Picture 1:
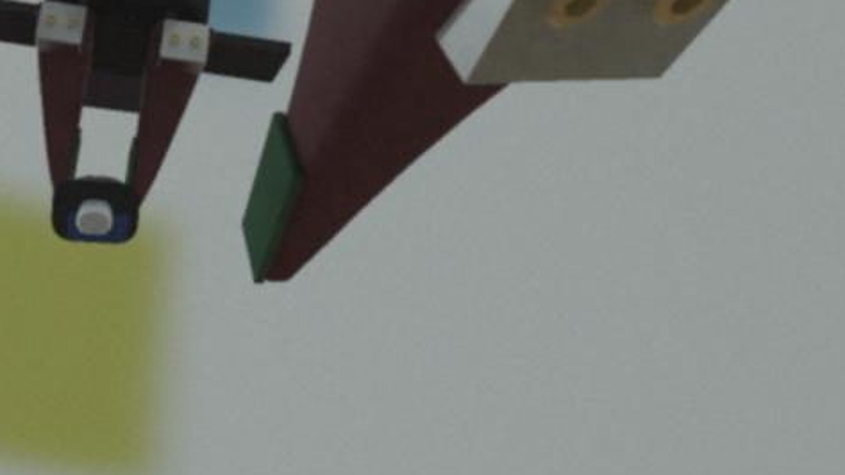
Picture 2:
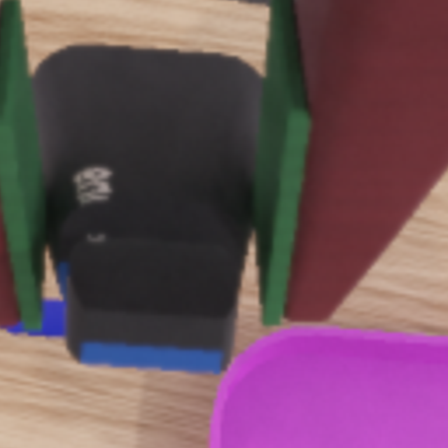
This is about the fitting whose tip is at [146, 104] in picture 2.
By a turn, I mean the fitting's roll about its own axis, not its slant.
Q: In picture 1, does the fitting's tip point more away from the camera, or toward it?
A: toward

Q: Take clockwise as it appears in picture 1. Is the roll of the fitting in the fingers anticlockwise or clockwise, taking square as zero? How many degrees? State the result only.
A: anticlockwise, 6°

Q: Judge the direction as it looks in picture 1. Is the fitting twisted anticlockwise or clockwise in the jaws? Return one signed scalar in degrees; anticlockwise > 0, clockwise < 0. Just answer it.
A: 6
